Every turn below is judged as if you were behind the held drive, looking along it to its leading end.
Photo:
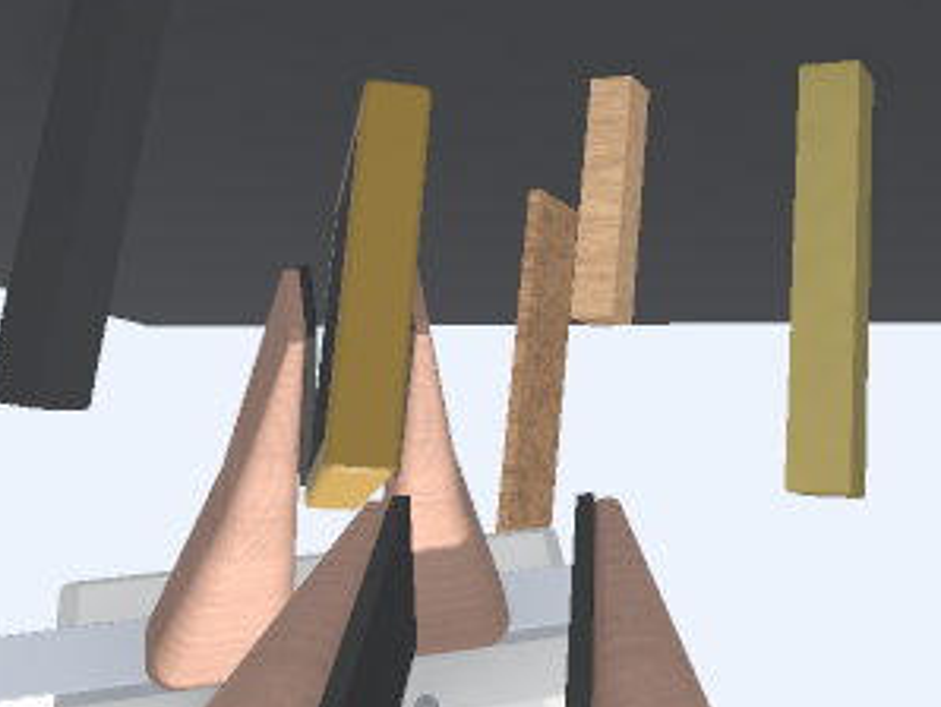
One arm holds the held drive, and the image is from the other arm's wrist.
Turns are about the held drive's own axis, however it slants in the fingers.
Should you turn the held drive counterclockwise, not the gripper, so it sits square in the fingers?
No
